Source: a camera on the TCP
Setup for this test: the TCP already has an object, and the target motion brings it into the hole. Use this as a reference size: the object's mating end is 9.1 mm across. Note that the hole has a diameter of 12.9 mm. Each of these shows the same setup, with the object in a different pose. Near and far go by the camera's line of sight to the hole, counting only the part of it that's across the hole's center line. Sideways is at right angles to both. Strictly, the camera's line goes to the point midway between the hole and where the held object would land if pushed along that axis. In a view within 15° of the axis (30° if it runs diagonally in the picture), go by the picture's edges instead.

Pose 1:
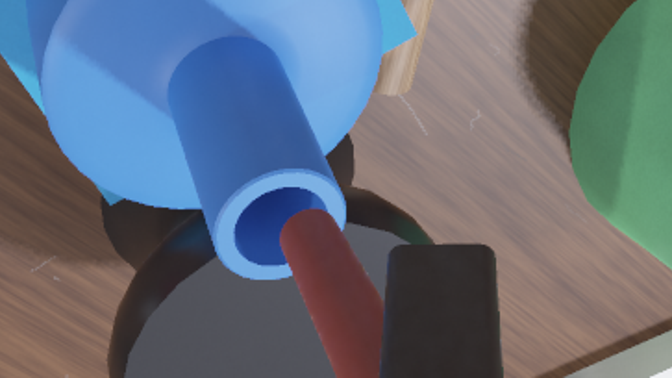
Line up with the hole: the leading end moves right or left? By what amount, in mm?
Left, 2.8 mm
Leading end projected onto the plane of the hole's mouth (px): (282,170)

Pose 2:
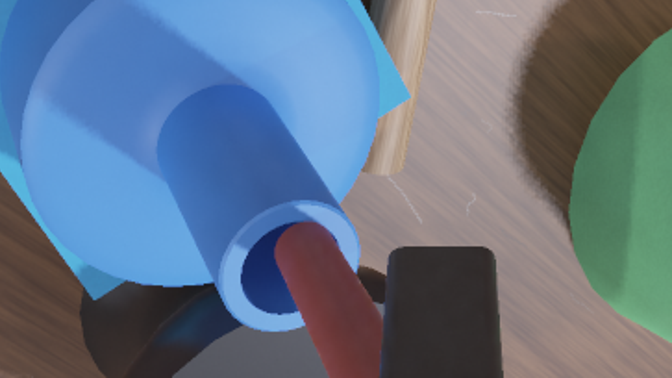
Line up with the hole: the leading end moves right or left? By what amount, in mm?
Left, 2.4 mm
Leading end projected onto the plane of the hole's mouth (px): (302,247)

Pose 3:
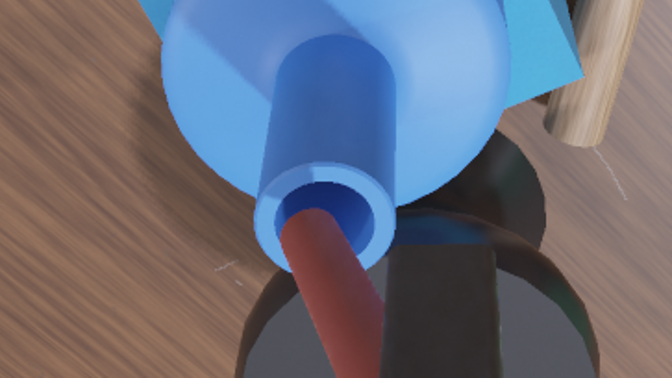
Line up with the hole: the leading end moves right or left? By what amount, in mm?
Right, 1.8 mm
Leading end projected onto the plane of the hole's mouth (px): (312,200)

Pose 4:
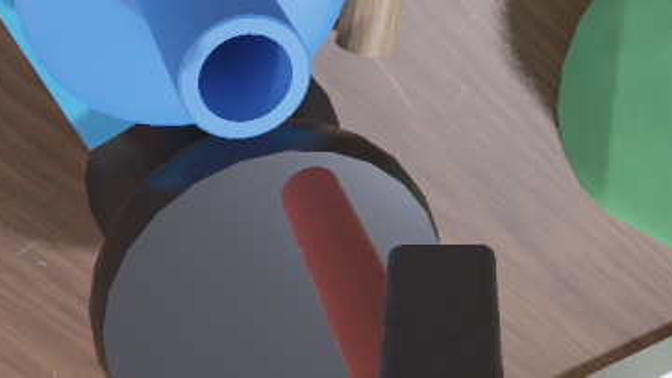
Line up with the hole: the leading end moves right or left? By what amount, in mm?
Left, 0.4 mm
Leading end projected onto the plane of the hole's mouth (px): (264,107)

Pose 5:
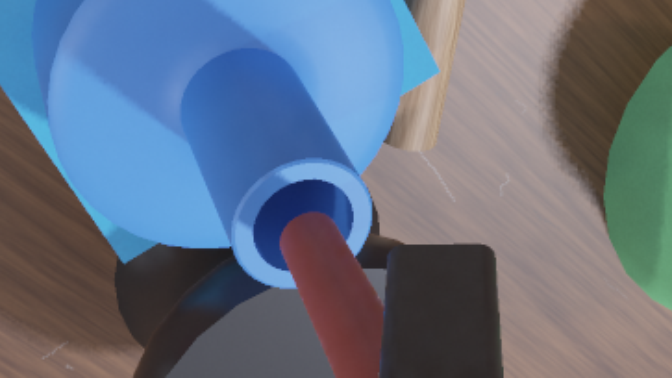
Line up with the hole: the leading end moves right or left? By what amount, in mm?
Right, 0.2 mm
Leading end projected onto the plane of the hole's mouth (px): (302,226)

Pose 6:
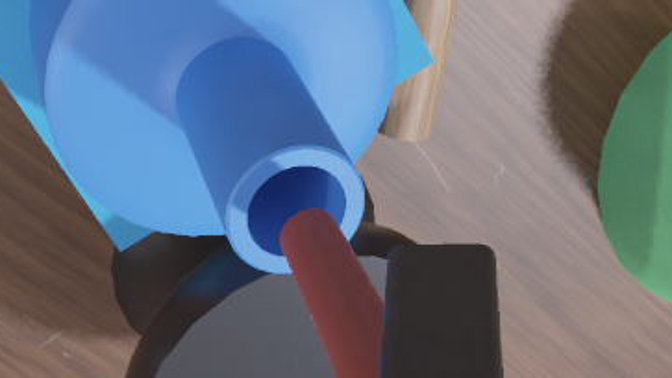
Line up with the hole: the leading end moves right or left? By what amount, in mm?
0.0 mm
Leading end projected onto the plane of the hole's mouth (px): (297,211)

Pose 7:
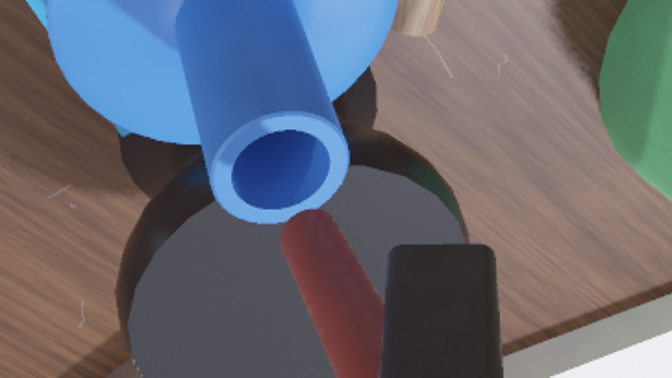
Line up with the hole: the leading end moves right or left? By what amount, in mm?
Left, 0.9 mm
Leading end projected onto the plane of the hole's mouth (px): (289,173)

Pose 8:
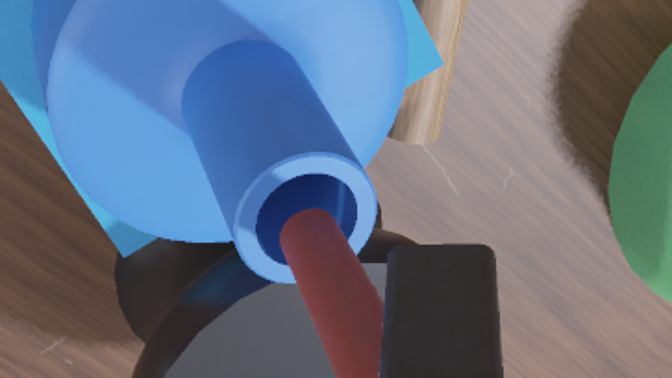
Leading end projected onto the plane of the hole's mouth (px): (307,232)
